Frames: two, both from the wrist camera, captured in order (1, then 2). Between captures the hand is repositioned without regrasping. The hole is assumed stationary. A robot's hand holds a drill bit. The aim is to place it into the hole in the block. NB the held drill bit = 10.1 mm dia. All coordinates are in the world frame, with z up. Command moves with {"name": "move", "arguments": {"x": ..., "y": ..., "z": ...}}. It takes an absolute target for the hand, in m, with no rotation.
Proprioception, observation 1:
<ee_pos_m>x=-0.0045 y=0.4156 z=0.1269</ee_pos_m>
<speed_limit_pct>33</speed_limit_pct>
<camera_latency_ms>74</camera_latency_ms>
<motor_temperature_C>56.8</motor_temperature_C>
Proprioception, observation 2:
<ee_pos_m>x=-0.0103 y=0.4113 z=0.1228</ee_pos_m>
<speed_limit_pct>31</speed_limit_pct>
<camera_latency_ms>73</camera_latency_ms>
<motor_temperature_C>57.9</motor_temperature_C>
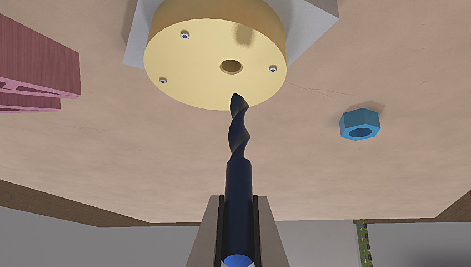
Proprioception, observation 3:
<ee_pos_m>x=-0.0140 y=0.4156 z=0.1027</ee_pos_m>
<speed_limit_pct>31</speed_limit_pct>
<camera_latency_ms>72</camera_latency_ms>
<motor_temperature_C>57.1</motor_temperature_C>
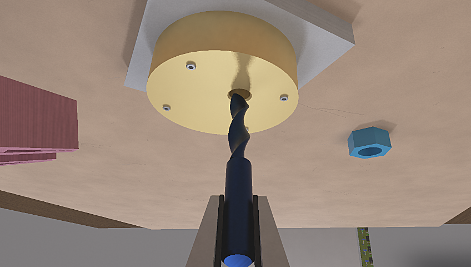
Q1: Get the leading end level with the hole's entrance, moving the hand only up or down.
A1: {"name": "move", "arguments": {"x": -0.0140, "y": 0.4156, "z": 0.1009}}

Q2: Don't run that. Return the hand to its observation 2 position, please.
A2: {"name": "move", "arguments": {"x": -0.0103, "y": 0.4113, "z": 0.1228}}

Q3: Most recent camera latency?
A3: 72 ms
